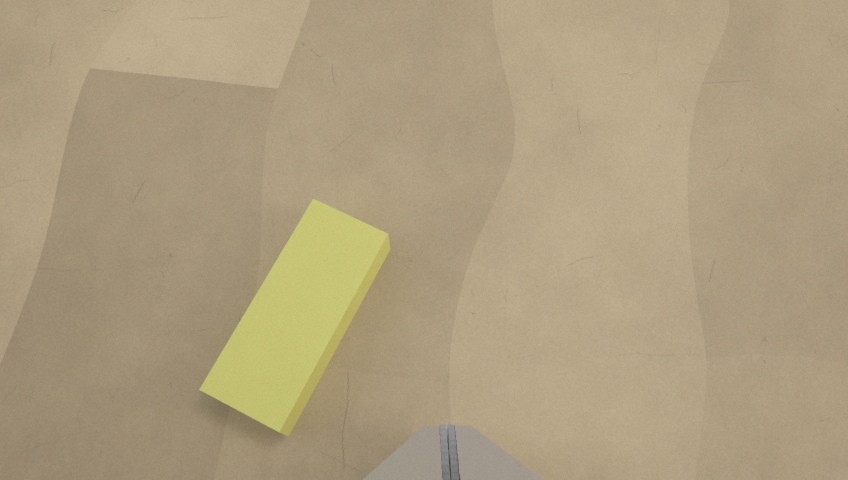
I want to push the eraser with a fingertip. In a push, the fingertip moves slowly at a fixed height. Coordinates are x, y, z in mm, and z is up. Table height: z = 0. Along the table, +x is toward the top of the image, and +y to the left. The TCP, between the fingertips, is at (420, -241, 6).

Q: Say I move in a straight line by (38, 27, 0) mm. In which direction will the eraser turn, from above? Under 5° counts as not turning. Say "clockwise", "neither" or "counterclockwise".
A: counterclockwise

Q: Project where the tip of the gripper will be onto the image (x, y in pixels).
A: (336, 284)

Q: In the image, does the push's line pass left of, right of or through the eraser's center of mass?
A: Right of it

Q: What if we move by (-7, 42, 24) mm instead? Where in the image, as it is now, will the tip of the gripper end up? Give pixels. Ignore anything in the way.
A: (233, 471)
